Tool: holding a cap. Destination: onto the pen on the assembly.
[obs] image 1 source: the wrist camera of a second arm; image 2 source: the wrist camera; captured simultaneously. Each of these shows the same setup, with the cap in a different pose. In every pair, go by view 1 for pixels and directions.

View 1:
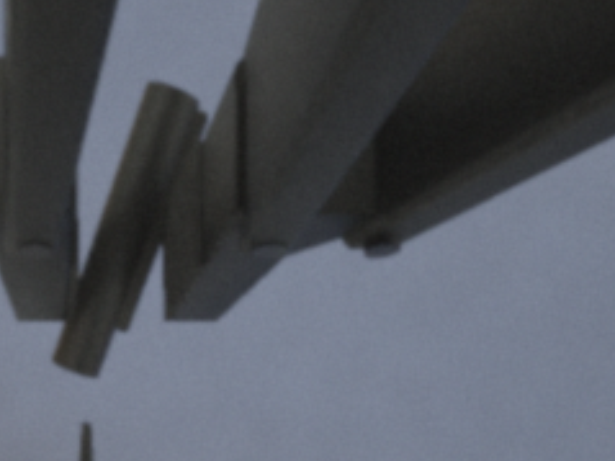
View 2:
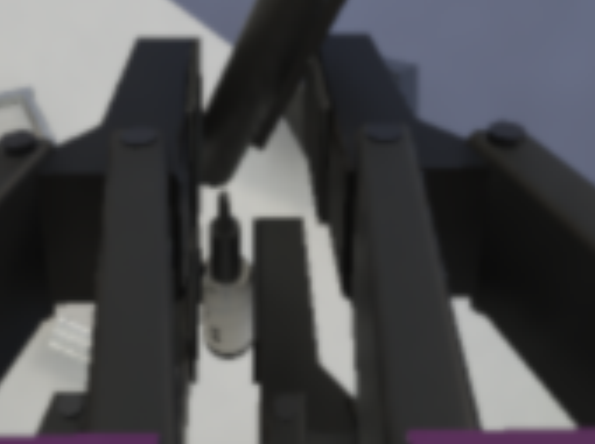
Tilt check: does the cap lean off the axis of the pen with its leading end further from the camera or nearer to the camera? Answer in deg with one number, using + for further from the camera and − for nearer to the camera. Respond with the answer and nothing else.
0

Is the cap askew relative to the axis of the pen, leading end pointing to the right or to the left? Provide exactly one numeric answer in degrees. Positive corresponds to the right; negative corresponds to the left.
-20

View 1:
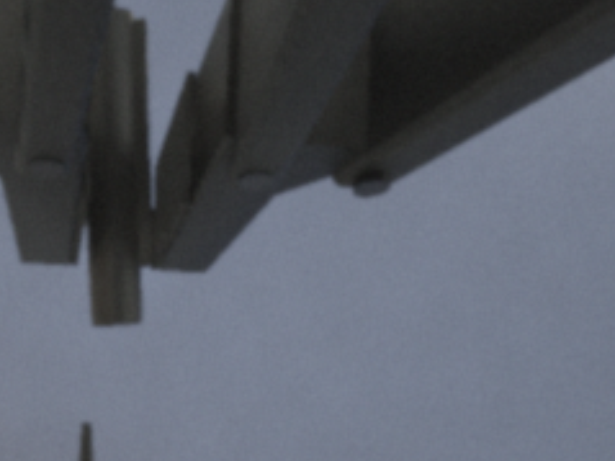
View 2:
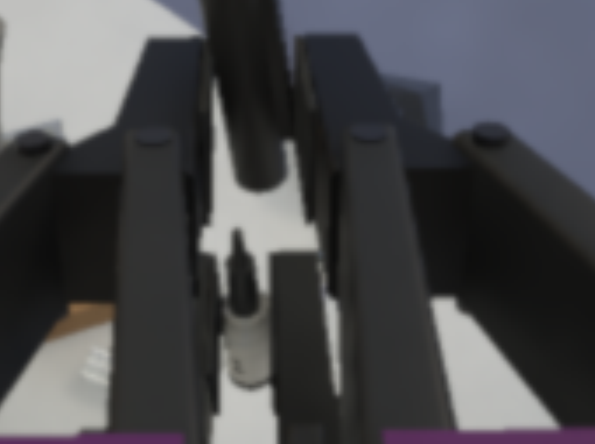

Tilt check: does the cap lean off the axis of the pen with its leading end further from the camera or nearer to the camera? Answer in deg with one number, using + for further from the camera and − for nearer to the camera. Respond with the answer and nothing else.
-1

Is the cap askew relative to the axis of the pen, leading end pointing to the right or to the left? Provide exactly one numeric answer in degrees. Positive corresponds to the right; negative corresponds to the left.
4
